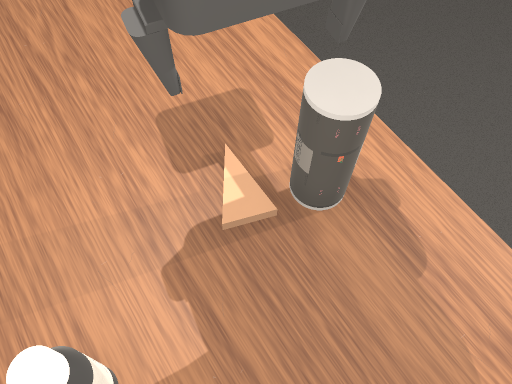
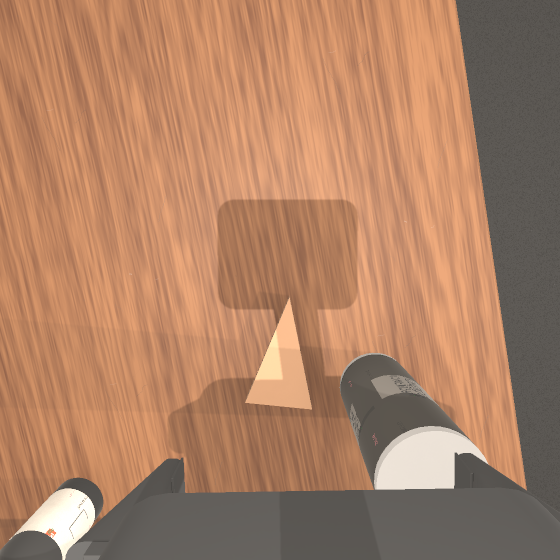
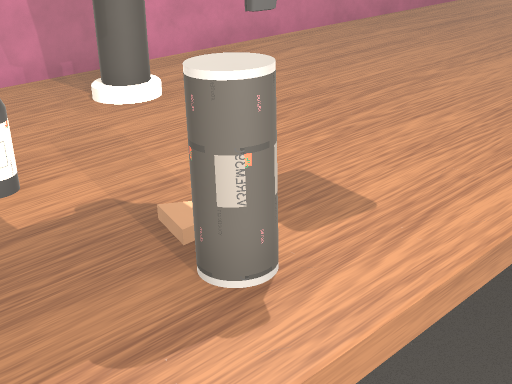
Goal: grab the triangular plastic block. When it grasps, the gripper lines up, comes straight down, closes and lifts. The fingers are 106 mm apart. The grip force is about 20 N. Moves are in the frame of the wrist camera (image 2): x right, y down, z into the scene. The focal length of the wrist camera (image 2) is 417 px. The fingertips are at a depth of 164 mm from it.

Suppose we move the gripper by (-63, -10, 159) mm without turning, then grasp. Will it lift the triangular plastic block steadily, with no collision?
No.

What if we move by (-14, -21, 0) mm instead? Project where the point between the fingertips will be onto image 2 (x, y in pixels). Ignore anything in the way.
(282, 421)

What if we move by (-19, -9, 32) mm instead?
(272, 425)

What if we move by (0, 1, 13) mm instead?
(315, 463)

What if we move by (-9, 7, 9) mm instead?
(294, 481)

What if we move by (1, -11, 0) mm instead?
(319, 446)

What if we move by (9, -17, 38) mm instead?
(330, 404)

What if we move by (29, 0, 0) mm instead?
(392, 475)
